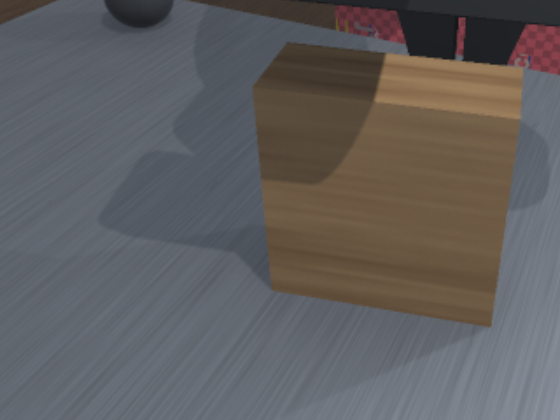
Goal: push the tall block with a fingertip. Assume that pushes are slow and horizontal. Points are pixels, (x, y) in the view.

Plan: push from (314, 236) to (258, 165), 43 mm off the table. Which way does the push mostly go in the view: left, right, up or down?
up

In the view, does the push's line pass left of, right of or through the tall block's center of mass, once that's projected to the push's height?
Left of it

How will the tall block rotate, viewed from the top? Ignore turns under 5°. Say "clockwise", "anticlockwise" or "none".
clockwise
